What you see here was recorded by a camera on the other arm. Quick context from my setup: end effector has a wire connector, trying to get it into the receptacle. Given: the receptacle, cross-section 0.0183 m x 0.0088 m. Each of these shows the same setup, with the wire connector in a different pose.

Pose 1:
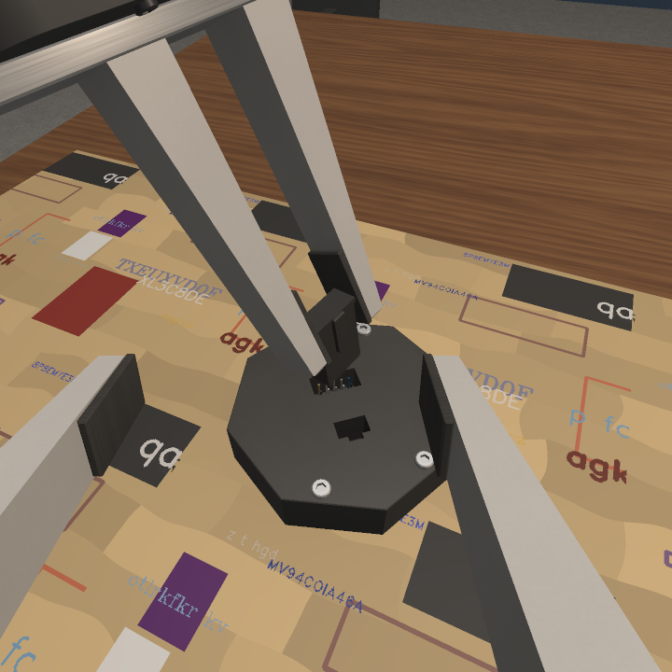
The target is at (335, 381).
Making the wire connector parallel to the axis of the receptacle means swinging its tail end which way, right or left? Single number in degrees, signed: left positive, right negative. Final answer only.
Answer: -7

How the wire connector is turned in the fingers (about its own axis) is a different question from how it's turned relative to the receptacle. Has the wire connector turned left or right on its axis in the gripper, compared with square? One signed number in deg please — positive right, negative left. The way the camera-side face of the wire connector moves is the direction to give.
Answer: 0

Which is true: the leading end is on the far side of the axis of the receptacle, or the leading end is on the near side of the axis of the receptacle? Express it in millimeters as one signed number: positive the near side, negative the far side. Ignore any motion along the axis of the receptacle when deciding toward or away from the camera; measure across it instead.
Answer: 1.6

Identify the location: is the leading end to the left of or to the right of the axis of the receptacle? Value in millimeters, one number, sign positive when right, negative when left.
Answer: 0.5

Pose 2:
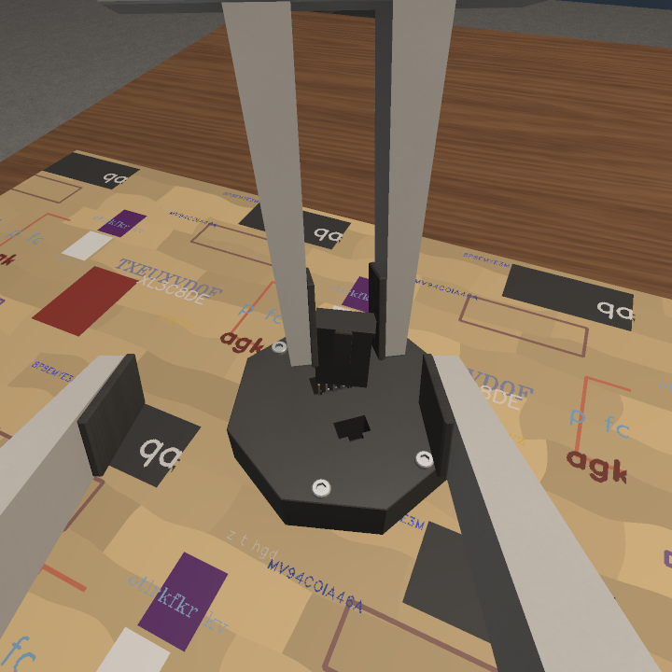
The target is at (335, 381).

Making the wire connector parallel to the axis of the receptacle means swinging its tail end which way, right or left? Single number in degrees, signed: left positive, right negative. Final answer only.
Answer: 1

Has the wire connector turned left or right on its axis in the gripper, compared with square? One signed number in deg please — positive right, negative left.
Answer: -16

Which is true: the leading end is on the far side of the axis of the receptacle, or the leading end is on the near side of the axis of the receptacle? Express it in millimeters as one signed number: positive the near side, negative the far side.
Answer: 6.9

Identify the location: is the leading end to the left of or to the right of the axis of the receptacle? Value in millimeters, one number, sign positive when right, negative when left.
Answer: 2.7

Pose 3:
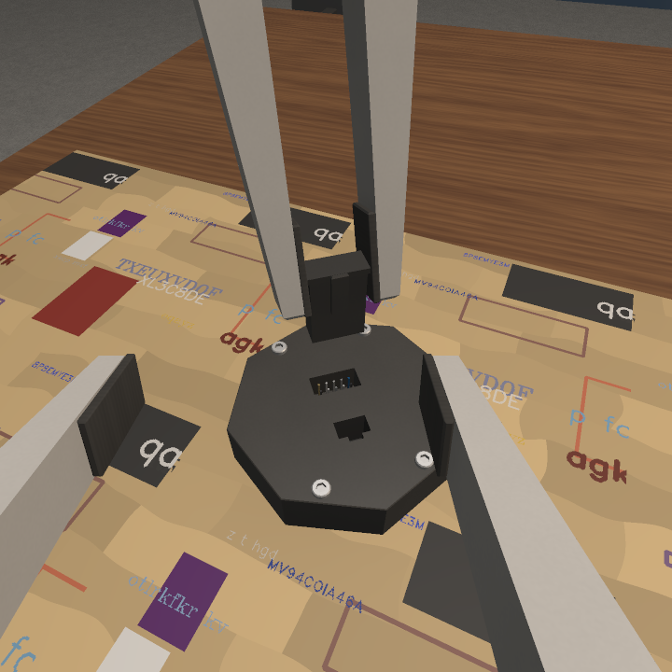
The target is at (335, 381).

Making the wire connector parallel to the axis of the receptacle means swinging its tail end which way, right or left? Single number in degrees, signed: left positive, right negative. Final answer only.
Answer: 0

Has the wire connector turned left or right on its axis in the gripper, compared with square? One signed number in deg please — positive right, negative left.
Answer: 0

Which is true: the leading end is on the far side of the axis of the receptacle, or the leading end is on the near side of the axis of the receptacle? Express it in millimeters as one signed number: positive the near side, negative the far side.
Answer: 0.0

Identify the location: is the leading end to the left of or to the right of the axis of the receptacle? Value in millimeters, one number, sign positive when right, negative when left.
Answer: 0.0

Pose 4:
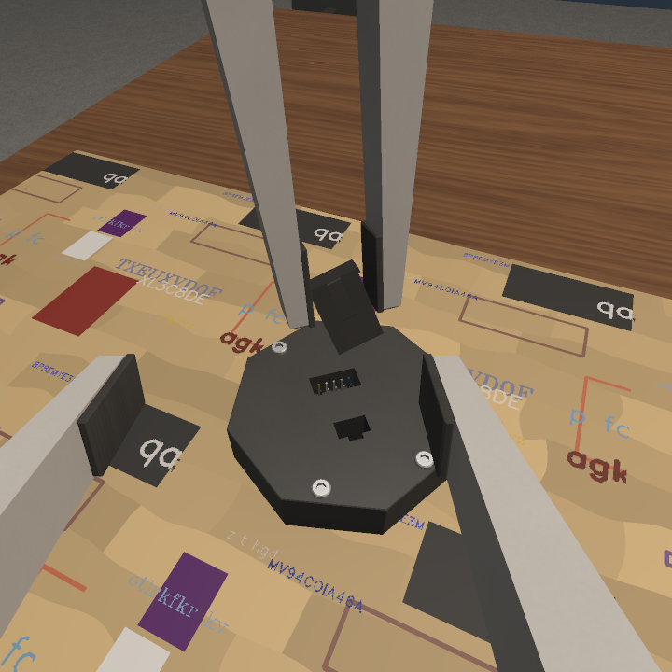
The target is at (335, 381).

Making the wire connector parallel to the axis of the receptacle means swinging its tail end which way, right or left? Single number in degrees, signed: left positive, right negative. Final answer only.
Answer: -23

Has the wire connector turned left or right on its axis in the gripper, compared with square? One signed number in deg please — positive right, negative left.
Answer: -3

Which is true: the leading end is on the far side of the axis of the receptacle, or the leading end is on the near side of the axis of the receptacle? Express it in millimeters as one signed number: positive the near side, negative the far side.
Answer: -8.0

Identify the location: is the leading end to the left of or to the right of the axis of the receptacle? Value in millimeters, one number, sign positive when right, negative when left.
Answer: 8.4

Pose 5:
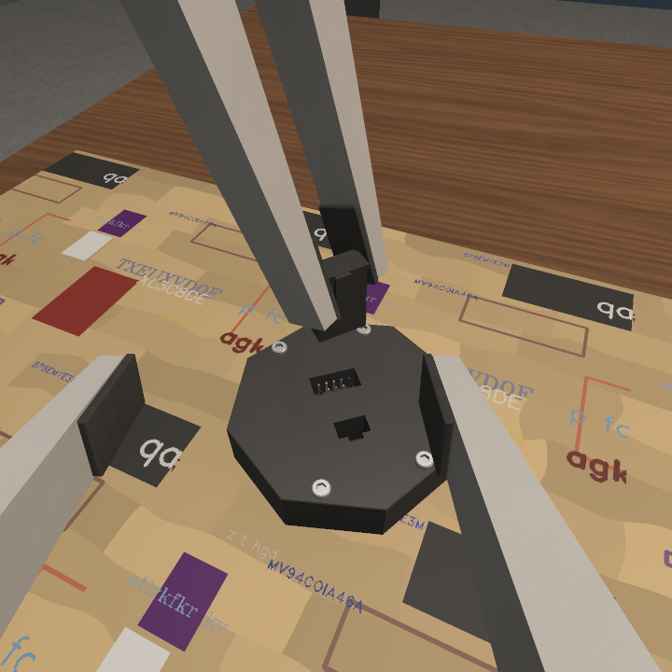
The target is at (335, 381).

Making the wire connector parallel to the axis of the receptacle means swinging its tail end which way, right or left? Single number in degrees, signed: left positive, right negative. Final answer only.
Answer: -2

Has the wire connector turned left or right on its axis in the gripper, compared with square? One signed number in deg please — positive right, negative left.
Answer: -28

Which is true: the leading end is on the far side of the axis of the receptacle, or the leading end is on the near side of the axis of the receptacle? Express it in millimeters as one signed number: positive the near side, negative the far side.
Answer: -6.2

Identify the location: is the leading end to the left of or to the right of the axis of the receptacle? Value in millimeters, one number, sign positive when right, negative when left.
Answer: 1.0

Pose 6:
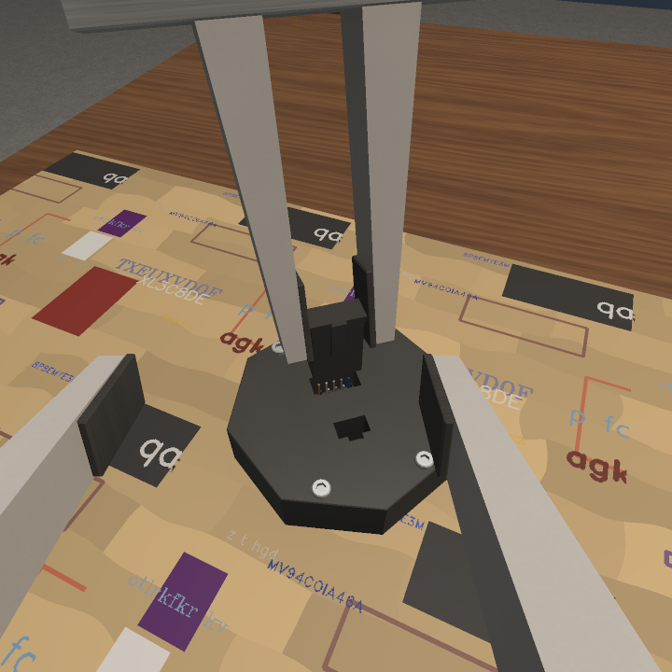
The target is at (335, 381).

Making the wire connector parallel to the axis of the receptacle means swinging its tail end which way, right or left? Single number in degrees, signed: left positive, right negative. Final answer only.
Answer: 0

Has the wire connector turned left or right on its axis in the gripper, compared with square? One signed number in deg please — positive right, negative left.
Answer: 0

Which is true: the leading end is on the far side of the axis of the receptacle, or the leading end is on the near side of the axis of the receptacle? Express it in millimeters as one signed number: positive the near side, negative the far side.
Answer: 0.1

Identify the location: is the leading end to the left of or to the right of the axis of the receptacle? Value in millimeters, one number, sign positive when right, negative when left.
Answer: -0.1

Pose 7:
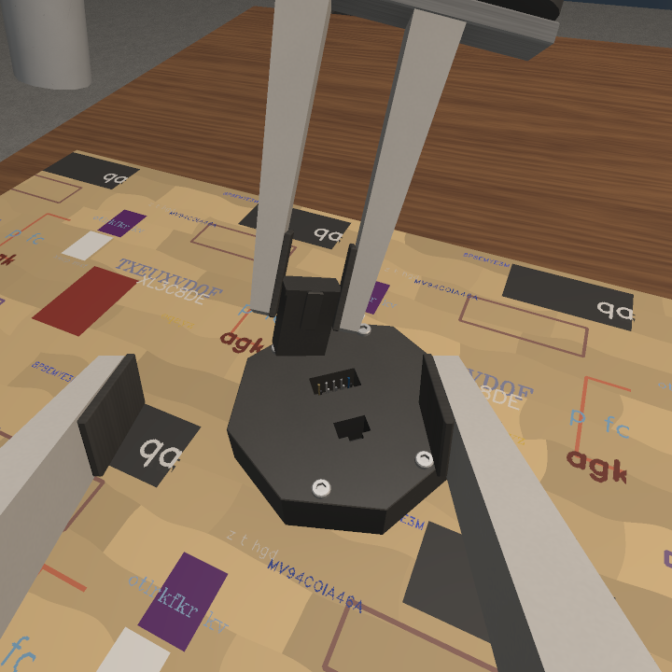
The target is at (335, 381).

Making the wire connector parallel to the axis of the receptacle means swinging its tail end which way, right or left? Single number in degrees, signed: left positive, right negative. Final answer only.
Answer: 13

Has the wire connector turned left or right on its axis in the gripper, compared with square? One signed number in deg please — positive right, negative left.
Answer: 19

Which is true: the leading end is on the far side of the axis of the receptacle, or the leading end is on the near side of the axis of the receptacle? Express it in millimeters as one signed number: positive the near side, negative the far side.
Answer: -4.5

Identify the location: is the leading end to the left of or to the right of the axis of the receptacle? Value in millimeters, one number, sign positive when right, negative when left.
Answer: -13.2

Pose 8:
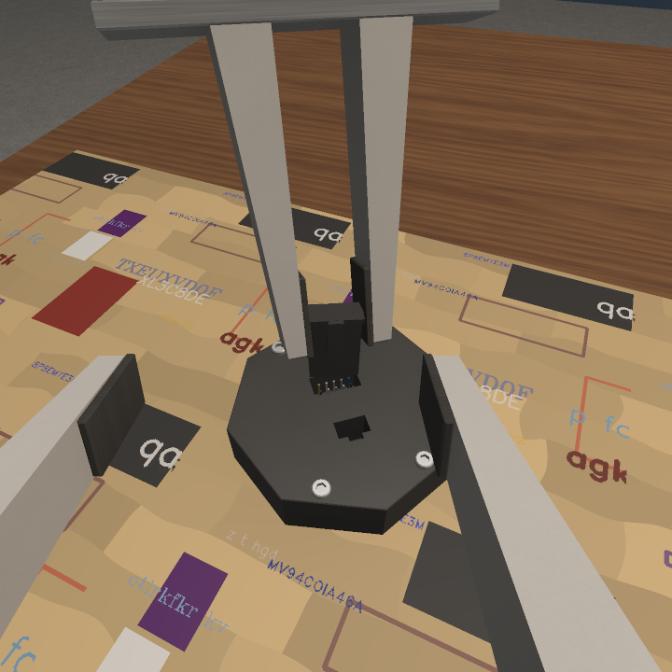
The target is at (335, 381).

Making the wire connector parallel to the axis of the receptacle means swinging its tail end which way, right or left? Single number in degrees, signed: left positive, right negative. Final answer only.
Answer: 1

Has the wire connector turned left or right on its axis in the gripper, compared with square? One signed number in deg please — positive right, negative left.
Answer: -11

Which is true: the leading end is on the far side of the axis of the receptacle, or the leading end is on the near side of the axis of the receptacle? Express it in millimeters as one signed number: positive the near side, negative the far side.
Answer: -2.2

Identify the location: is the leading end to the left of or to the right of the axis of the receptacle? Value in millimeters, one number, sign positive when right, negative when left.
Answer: -0.8
